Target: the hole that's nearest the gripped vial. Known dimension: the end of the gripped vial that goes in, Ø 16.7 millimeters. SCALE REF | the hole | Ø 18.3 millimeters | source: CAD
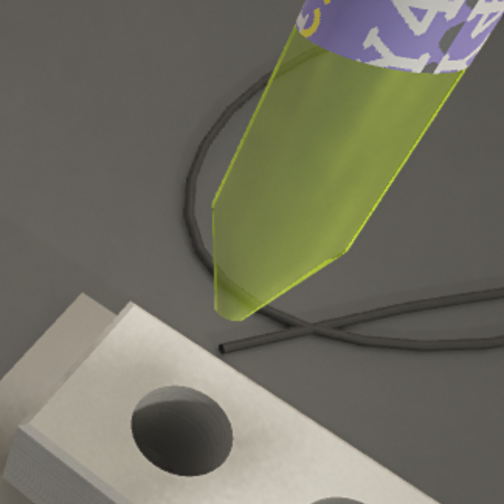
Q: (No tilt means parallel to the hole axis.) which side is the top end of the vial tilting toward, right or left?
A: right
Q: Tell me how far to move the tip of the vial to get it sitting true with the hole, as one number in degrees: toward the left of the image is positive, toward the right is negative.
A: -8.1°
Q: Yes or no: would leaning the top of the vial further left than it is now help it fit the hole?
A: yes
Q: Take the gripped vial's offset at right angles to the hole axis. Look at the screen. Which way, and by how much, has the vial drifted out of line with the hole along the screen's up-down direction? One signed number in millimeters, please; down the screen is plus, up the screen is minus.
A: -3.6 mm
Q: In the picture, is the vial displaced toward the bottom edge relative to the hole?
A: No
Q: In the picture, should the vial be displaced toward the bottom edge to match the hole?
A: Yes
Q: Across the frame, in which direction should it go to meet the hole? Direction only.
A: right
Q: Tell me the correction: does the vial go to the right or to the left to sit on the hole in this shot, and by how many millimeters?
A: To the right, 4.4 millimeters
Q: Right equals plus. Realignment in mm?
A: 4.4 mm
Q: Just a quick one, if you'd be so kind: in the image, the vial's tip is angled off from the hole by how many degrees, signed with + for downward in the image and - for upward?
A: +19.5°
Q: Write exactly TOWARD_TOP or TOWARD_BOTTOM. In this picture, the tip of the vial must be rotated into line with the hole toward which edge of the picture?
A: TOWARD_TOP
